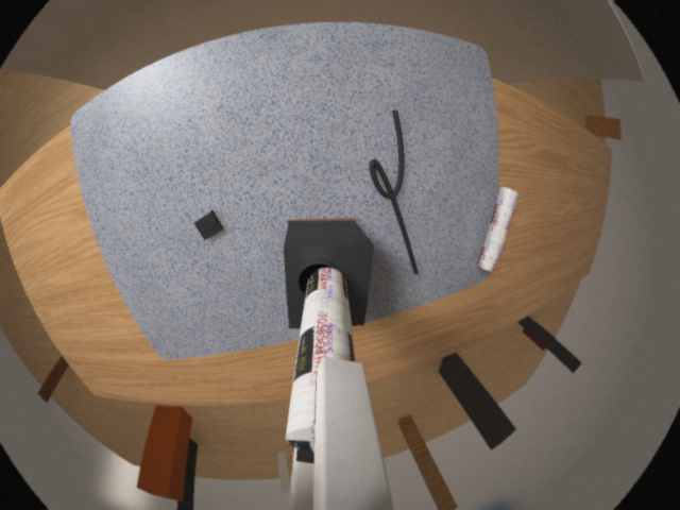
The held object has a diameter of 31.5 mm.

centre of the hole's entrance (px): (318, 281)
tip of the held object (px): (327, 285)
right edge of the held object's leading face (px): (346, 282)
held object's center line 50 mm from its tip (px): (326, 324)
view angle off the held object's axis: 30°
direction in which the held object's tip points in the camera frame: [-0.01, -0.39, 0.92]
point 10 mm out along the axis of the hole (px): (319, 288)
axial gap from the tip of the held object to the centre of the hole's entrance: 4.4 mm
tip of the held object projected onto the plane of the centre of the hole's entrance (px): (326, 282)
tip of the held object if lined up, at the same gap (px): (318, 284)
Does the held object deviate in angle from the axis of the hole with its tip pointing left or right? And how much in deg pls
right, 6°
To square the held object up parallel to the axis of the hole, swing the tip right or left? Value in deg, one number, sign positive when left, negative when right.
6
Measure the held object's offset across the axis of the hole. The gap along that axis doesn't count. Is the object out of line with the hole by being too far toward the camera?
No
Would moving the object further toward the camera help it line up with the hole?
Yes
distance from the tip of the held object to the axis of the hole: 7.0 mm
